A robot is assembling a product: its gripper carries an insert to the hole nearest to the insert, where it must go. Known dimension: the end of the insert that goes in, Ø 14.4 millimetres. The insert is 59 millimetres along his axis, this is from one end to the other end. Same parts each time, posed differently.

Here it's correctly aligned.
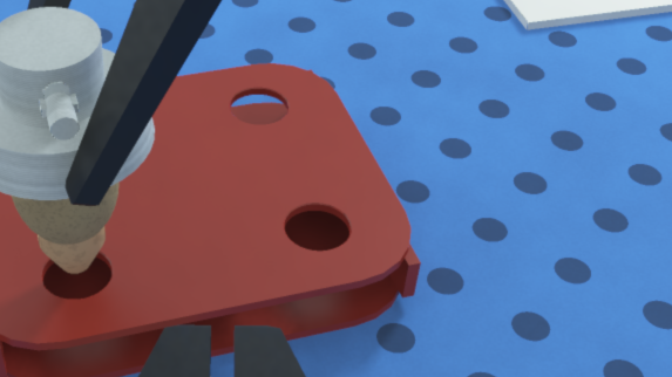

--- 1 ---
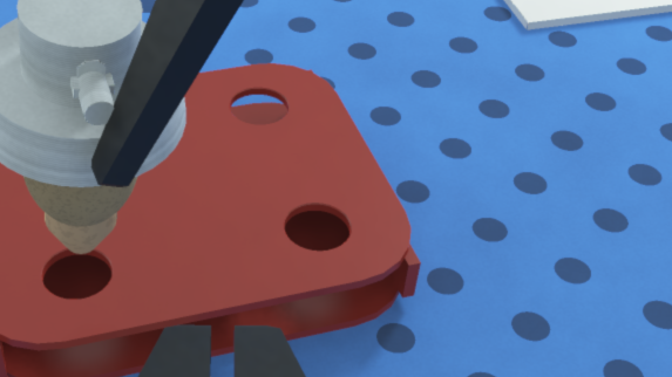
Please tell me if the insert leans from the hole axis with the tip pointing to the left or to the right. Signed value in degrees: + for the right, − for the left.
-4

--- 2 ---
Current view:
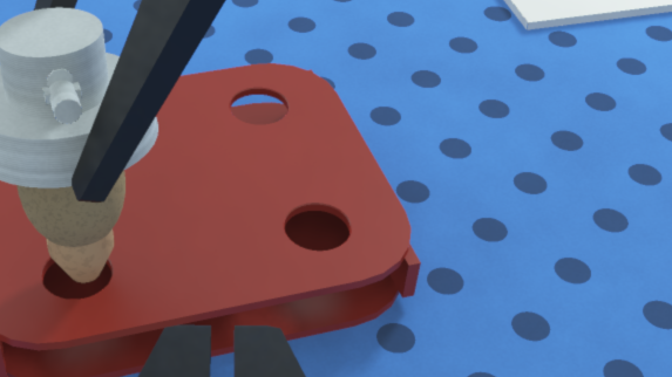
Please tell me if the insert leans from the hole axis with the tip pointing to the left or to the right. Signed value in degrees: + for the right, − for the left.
1

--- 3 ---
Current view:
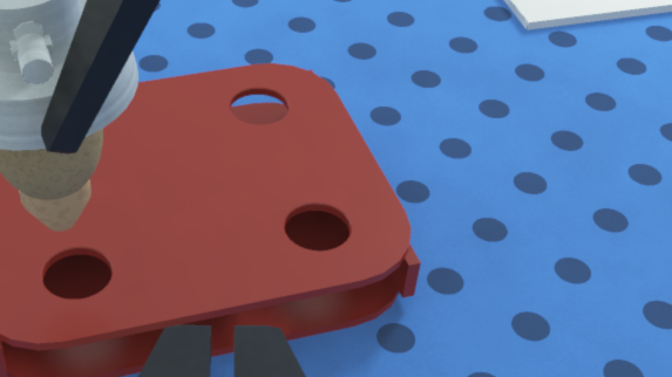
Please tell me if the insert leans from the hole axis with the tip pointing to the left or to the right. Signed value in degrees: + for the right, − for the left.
2

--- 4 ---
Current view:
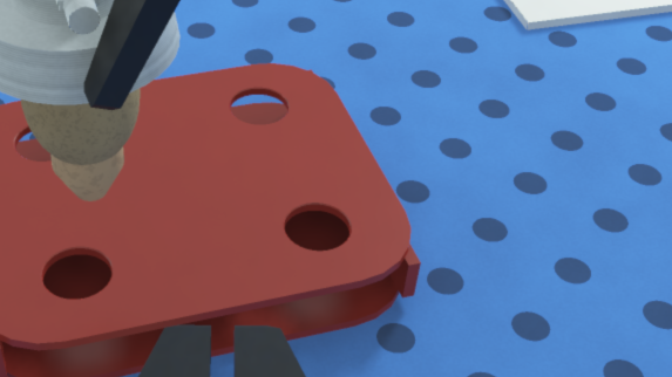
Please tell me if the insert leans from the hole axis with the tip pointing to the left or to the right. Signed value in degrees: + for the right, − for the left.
0

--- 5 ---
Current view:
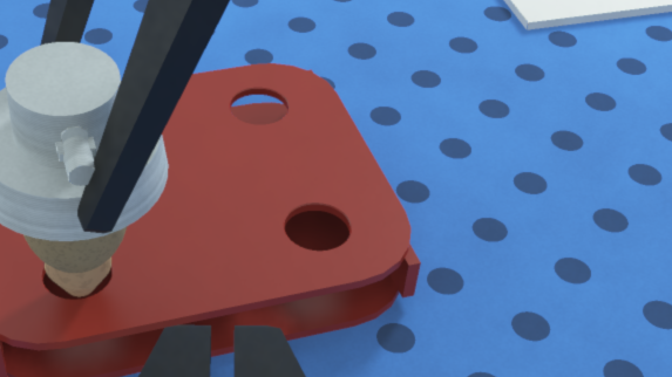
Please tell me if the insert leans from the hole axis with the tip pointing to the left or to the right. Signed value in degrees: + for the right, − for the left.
-2

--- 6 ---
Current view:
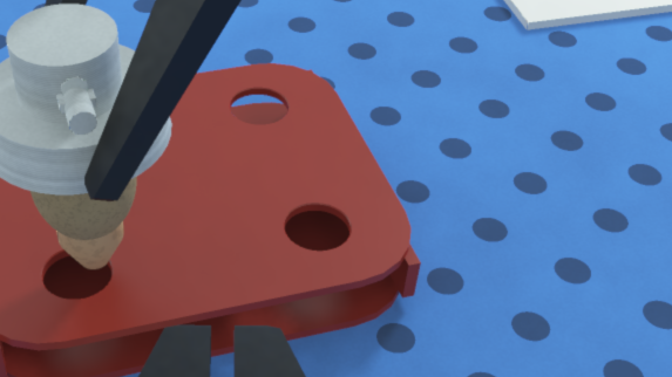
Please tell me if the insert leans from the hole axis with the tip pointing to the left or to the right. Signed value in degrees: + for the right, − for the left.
1

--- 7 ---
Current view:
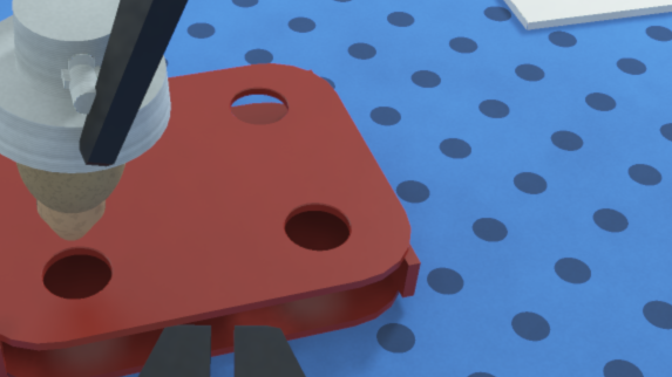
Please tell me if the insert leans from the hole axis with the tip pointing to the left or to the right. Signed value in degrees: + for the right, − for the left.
-5
